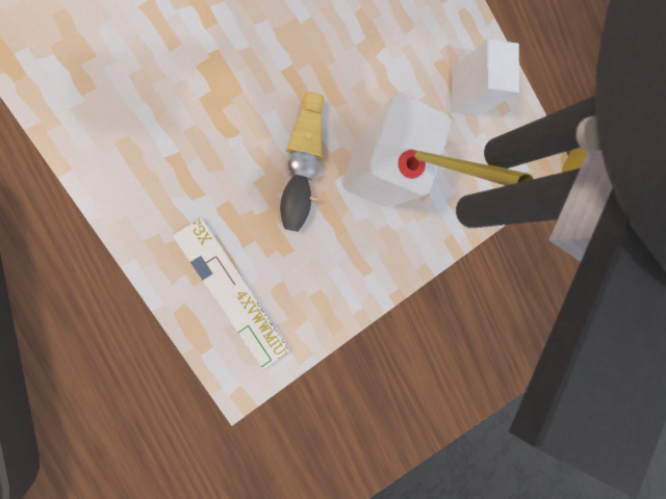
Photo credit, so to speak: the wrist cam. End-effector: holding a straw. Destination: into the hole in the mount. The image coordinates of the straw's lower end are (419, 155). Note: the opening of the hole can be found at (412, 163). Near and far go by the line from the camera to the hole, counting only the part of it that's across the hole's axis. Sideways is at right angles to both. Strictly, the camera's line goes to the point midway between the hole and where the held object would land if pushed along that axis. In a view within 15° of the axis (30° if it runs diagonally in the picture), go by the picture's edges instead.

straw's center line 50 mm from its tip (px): (454, 164)
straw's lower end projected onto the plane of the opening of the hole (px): (412, 159)
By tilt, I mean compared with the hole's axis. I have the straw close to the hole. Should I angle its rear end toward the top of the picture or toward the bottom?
Top
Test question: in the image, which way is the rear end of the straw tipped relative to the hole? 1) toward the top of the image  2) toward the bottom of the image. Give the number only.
2
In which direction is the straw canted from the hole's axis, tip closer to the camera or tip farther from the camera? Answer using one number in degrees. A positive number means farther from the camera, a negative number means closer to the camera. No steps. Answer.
18
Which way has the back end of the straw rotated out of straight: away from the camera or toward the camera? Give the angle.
Toward the camera, 18°
